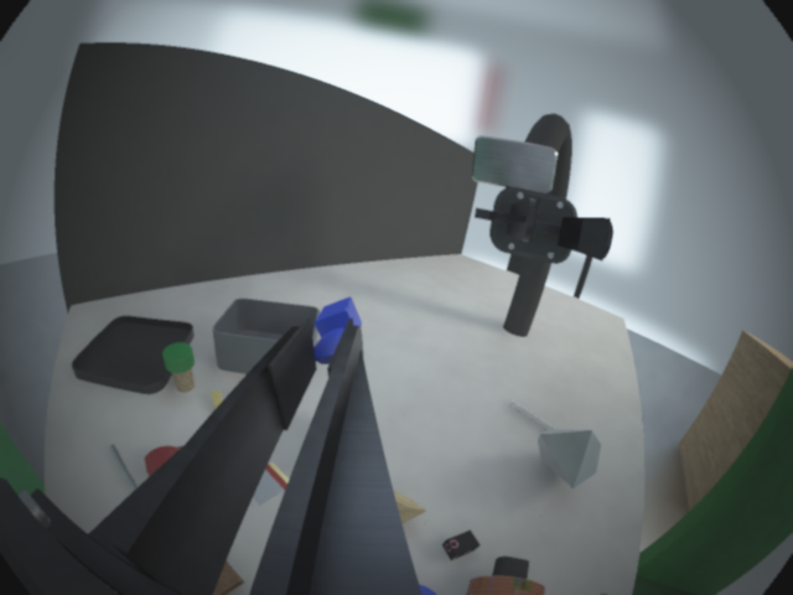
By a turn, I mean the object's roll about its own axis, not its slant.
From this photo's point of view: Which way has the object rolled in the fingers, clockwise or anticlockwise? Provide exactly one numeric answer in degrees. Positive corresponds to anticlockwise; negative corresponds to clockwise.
19.0
